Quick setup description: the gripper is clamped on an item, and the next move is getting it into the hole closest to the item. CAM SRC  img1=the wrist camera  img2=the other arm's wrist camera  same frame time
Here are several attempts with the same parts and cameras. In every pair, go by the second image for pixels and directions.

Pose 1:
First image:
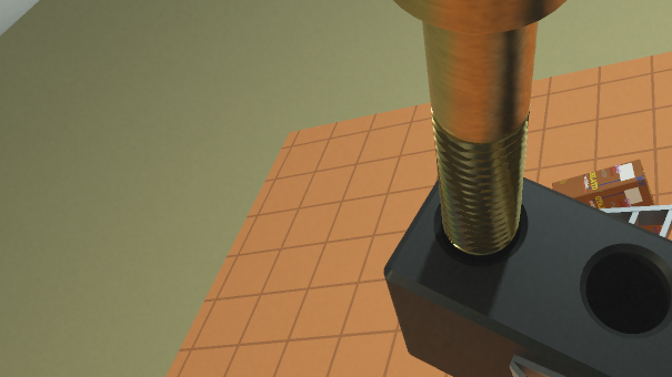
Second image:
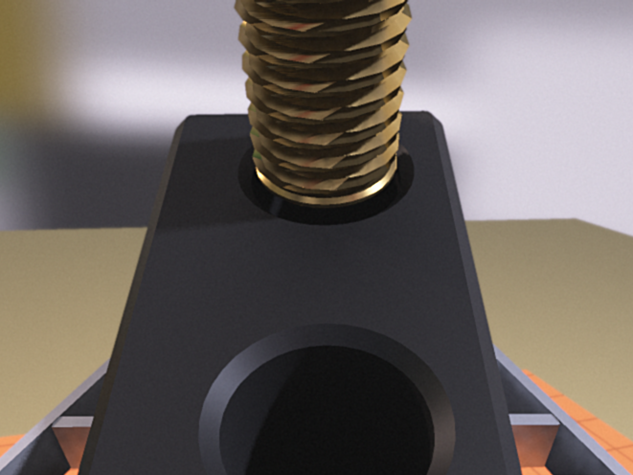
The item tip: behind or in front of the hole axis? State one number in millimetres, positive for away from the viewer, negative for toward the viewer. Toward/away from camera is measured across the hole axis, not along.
0.0
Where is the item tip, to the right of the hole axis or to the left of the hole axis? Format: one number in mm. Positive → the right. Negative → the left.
0.0
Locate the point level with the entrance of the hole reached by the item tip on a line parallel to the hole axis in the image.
(325, 168)

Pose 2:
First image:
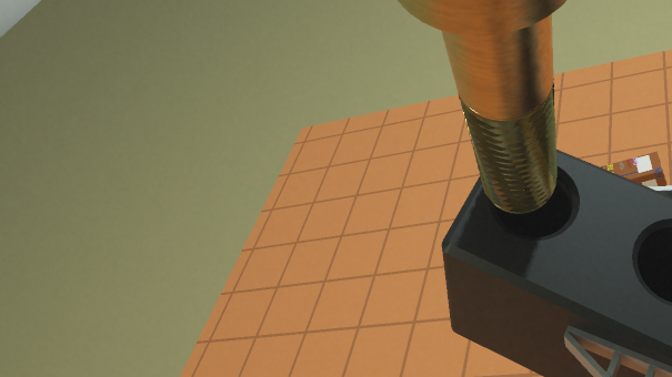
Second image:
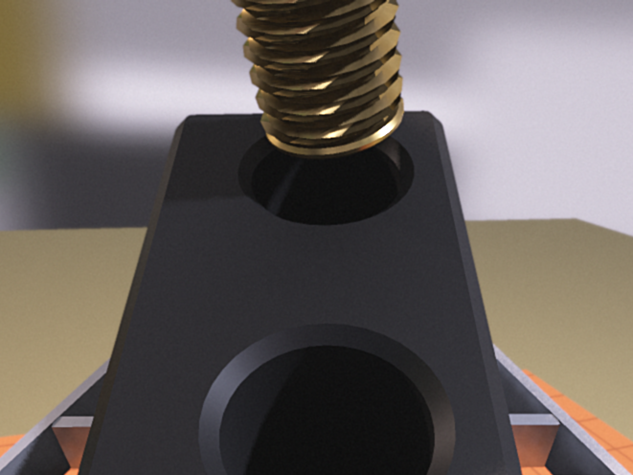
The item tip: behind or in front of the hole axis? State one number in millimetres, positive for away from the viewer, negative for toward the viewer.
+5.0
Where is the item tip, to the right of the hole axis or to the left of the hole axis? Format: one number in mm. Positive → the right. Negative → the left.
+1.2
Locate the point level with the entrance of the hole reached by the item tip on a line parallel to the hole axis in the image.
(334, 147)

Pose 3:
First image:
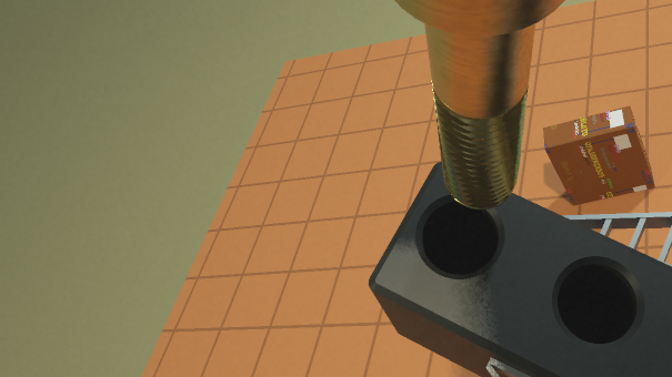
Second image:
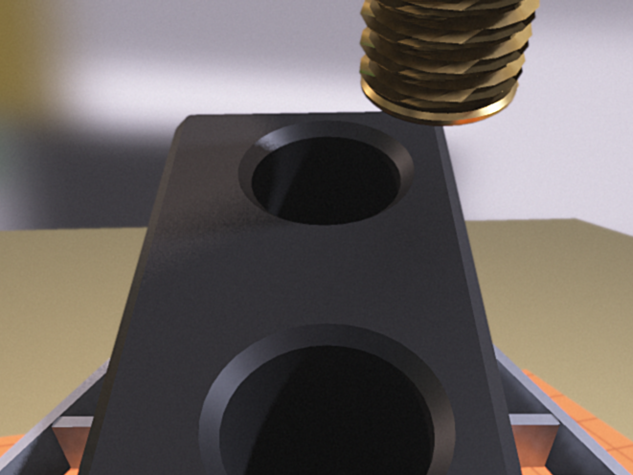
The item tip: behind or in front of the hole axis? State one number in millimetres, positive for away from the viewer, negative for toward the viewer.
+2.0
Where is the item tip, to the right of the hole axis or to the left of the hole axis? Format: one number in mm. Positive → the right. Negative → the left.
+13.9
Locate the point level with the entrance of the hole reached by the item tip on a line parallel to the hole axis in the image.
(426, 163)

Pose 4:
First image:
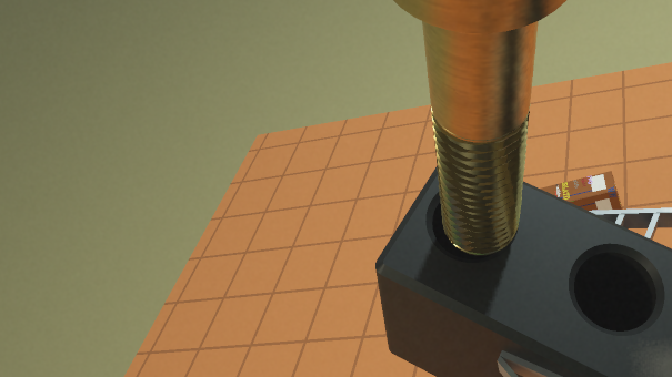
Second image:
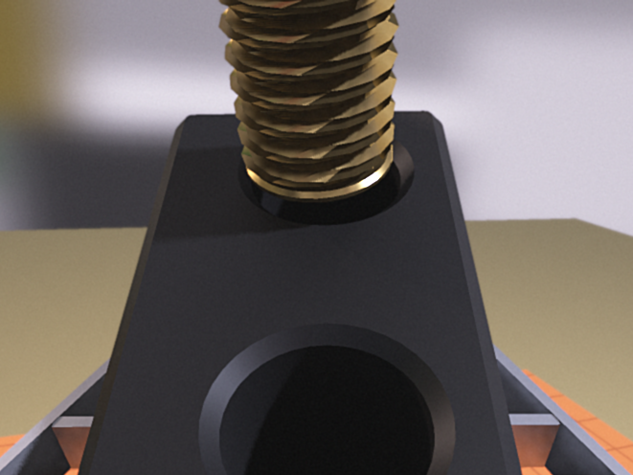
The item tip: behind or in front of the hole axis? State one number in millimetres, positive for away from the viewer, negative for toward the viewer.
-2.7
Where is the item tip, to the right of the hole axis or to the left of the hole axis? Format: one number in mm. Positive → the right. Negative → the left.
-0.9
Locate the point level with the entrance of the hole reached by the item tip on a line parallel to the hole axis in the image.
(319, 180)
